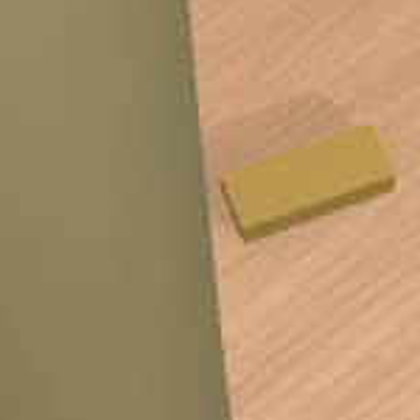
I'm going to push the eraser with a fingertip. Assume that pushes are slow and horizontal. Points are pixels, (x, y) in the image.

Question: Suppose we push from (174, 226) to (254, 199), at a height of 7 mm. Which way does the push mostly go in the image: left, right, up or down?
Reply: right

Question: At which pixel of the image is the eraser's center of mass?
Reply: (307, 182)

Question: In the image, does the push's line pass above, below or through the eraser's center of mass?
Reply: Through it

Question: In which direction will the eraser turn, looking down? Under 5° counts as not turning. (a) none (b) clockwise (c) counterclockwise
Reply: a
